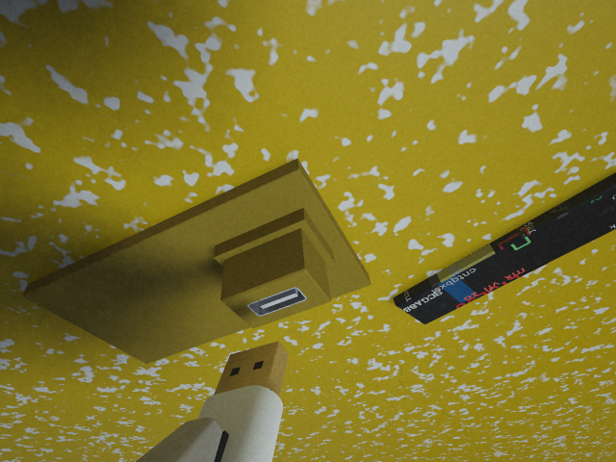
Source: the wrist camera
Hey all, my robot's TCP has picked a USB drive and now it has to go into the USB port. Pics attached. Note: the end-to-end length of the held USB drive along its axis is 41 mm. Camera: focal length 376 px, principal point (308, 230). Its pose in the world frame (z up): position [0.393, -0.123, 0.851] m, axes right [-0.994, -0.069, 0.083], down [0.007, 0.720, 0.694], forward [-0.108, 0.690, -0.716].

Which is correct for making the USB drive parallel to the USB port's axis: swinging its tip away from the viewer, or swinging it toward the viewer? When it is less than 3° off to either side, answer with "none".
toward
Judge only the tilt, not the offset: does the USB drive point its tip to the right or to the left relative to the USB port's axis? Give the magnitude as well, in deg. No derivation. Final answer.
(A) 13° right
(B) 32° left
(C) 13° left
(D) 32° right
A
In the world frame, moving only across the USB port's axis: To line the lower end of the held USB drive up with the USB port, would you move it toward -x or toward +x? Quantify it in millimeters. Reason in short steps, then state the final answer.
Move to the right ≈ 4.0 mm, along [-1.00, 0.00, 0.00]
Move away from the viewer ≈ 0.1 mm, along [0.00, 1.00, 0.00]
x: 4.0 × -1.0 + 0.1 × 0.0 = -4.0 mm
Final answer: -x, 4.0 mm
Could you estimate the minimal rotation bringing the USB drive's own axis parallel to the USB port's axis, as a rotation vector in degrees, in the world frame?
[-16, -13, 0]
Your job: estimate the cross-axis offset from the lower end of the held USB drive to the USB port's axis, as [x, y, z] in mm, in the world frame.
[-4.0, 0.1, 0.0]
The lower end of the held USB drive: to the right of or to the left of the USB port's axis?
left
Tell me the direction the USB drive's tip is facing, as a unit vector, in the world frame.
[-0.22, 0.28, -0.94]
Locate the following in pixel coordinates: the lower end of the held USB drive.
(259, 354)
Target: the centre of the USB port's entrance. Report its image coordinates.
(277, 302)
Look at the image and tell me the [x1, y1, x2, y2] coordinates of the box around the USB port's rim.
[247, 287, 306, 315]
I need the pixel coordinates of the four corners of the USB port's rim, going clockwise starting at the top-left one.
(247, 305), (296, 287), (306, 299), (259, 315)
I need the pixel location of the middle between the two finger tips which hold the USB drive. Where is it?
(229, 453)
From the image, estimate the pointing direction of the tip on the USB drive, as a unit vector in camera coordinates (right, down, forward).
[0.12, -0.45, 0.88]
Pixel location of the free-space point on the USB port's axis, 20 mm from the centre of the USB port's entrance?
(279, 386)
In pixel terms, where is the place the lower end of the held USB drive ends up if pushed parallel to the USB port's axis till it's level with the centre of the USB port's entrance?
(259, 302)
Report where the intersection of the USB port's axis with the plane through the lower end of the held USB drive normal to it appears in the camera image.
(278, 354)
